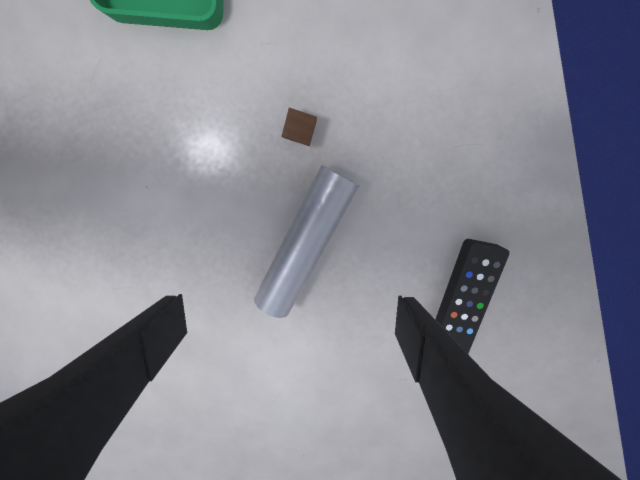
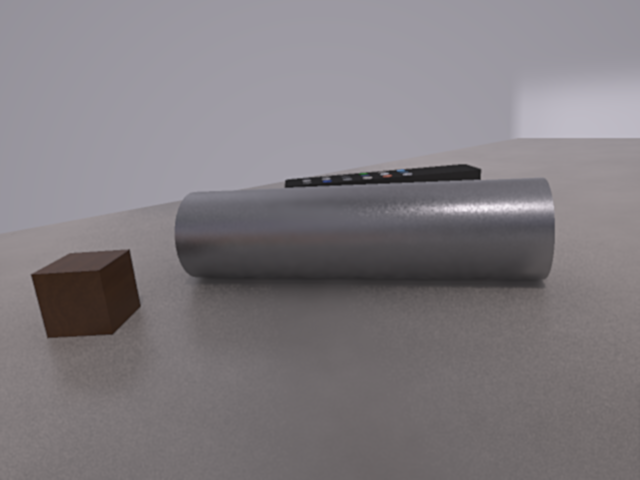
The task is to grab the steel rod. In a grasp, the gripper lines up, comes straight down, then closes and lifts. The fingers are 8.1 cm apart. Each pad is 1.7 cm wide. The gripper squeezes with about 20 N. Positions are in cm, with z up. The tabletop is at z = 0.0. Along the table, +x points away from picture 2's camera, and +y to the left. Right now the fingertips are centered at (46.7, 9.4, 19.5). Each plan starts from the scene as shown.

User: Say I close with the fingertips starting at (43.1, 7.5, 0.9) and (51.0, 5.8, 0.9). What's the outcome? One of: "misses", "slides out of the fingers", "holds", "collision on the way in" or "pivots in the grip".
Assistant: holds

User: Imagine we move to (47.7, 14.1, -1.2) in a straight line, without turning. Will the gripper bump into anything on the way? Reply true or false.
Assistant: true

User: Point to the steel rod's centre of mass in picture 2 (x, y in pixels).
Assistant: (354, 231)
